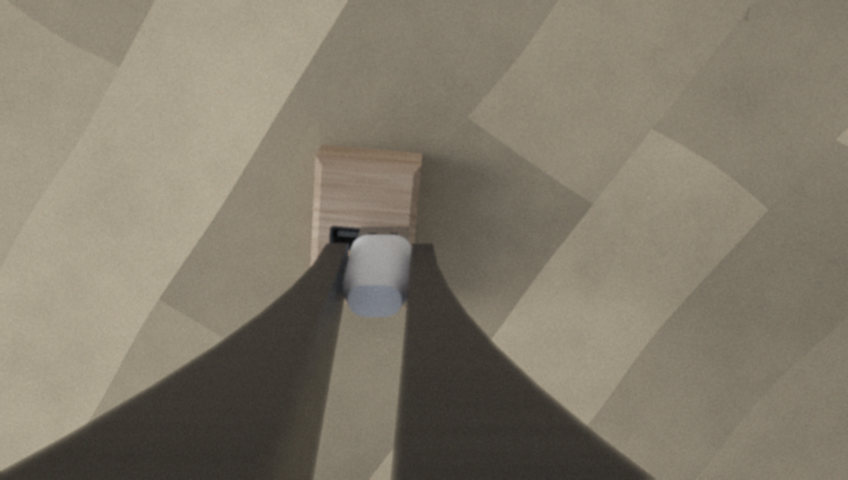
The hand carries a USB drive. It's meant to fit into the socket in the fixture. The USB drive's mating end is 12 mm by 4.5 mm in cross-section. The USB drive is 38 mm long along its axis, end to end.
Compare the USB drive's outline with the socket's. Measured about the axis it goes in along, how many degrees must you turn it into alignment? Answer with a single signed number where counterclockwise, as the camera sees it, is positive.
-5 degrees
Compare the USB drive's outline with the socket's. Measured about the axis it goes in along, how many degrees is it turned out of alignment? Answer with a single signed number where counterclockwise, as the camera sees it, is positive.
+5 degrees
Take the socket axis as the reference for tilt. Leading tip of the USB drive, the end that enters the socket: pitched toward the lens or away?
Toward the lens
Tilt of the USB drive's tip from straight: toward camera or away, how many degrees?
Toward, 2°
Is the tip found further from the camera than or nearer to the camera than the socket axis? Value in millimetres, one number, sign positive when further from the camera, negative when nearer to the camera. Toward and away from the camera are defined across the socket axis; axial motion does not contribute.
-3
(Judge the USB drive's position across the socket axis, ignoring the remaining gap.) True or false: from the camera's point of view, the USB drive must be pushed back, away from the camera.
True
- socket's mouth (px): [356, 239]
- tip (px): [384, 234]
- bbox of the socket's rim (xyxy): [331, 227, 381, 250]
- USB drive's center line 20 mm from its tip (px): [379, 266]
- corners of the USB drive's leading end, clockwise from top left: [360, 226], [408, 226], [408, 242], [361, 242]
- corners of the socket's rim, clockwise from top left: [332, 227], [381, 232], [380, 250], [331, 246]
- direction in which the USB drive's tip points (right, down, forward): [0.00, -0.37, 0.93]
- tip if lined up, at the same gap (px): [356, 239]
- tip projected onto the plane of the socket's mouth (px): [384, 234]
